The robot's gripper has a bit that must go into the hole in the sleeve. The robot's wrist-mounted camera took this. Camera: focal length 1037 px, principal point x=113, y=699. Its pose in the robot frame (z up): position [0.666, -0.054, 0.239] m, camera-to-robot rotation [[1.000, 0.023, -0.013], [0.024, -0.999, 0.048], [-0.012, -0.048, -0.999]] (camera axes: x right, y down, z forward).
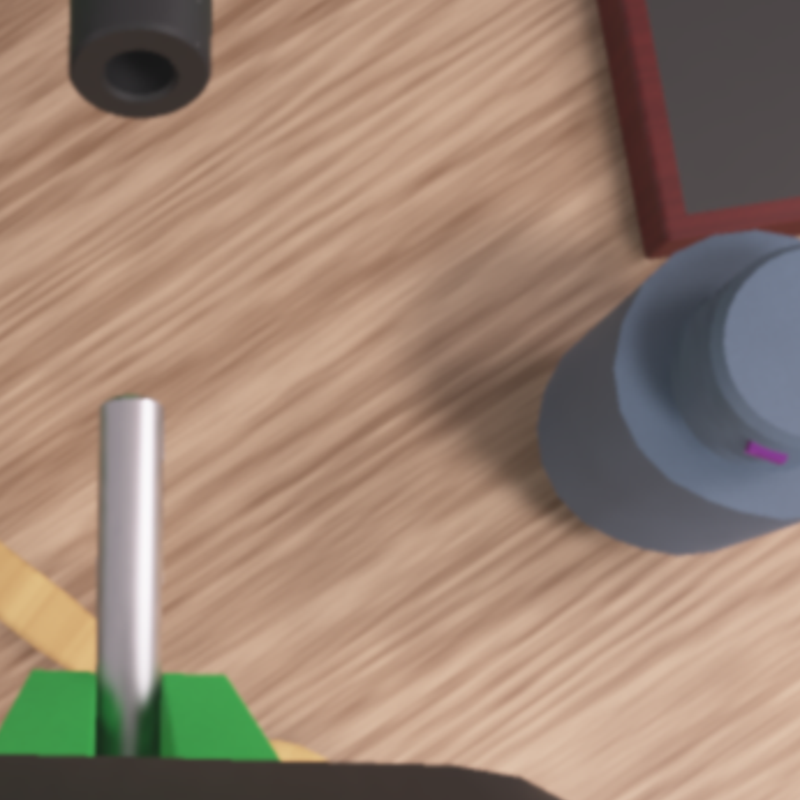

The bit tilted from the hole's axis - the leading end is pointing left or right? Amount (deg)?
Left, 1 degree
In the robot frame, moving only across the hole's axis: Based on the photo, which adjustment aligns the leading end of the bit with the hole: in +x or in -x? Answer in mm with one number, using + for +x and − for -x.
+0.1
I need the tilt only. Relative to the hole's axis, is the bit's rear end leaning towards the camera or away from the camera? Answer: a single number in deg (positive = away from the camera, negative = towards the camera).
+2
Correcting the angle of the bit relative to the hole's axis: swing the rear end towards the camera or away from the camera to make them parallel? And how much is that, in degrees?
Towards, 2 degrees
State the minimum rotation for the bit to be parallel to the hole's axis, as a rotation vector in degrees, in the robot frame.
[-2, 0, -1]
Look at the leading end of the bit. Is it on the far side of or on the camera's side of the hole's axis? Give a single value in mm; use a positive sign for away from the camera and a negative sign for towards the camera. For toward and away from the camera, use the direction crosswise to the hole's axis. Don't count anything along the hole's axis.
+1.8
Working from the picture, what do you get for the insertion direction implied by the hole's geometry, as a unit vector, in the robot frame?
[0.00, 1.00, -0.01]
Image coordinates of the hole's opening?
x=139, y=76
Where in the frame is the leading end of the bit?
x=131, y=402
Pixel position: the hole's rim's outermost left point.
x=104, y=76
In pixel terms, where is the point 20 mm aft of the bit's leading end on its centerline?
x=128, y=619
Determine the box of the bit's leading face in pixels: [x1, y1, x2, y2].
[105, 394, 157, 410]
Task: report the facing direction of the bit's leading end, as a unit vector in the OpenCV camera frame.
[0.01, -1.00, 0.02]
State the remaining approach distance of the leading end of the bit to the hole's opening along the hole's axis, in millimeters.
30.0 mm
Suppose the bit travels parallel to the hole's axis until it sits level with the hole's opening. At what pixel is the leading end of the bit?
x=138, y=89
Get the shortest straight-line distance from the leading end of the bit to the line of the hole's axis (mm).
1.8 mm
